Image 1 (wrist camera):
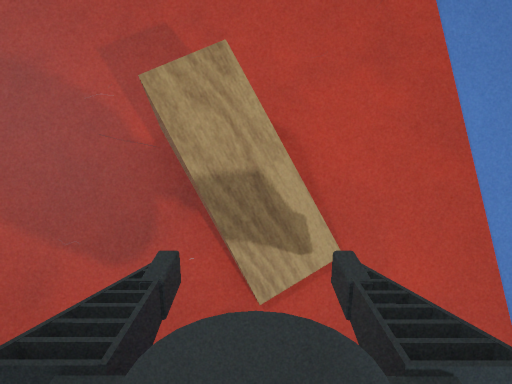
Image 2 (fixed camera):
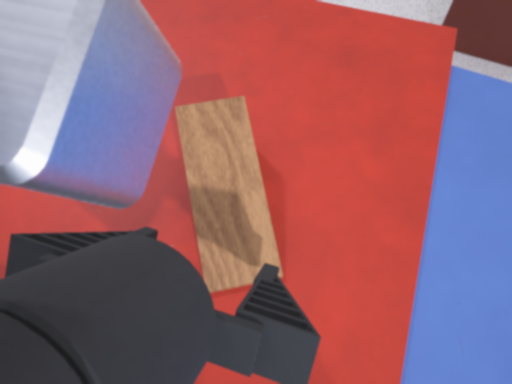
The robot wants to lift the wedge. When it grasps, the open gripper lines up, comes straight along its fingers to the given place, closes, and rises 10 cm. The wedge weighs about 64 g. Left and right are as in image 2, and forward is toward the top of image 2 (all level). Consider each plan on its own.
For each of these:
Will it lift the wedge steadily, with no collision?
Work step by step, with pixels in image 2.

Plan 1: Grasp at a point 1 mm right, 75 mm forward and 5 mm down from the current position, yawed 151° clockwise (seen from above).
Open fingertips: [171, 160] and [262, 146]
Their height above the table: 18 mm
Way in: clear.
The fingers overlap it by 33 mm from their tips.
Width at the pads: 44 mm
Once gripped, the pads press on it head-on.
Weight: about 64 g
Center of mass: [223, 174]
The pads can hold that.
Answer: Yes.

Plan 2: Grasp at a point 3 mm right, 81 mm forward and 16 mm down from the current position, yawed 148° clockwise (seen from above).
Open fingertips: [179, 164] and [264, 147]
Their height above the table: 7 mm
Way in: clear.
The fingers overlap it by 36 mm from their tips.
Width at the pads: 44 mm
Once gripped, the pads press on it head-on.
Weight: about 64 g
Center of mass: [223, 174]
The pads can hold that.
Answer: Yes.

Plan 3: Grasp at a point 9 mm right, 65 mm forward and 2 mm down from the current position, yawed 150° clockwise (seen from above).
Open fingertips: [181, 170] and [274, 154]
Their height above the table: 21 mm
Way in: clear.
The fingers overlap it by 25 mm from their tips.
Width at the pads: 44 mm
Once gripped, the pads press on it head-on.
Weight: about 64 g
Center of mass: [223, 174]
The pads can hold that.
Answer: Yes.

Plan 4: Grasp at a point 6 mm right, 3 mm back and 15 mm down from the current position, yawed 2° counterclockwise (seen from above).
Open fingertips: [171, 259] and [272, 287]
Their height above the table: 8 mm
Way in: clear.
The fingers overlap it by 1 mm from their tips.
They meet a corner or a slope.
That's too steep for friction to hold.
Answer: No.

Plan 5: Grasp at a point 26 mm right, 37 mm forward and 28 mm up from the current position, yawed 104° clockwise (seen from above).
Open fingertips: [221, 213] and [283, 133]
Their height above the table: 50 mm
Way in: clear.
Between the pads: nothing. They close 24 mm to the side of it.
Answer: No.
